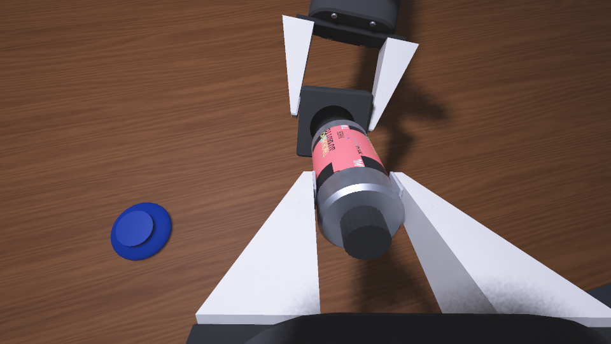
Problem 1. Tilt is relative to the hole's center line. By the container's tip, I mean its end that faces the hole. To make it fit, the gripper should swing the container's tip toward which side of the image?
Right
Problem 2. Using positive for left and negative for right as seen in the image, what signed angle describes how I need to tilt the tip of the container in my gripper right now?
-2°
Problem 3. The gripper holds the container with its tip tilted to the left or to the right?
The tip is tilted to the left.
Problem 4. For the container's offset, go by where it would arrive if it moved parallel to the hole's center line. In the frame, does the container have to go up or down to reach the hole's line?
It has to go down in the frame.
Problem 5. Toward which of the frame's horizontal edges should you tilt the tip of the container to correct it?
Toward the bottom edge
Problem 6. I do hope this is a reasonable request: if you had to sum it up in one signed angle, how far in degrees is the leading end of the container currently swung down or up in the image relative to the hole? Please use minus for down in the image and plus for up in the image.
+8°
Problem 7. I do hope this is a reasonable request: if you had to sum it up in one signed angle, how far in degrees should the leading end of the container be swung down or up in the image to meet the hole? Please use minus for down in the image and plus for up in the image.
-8°
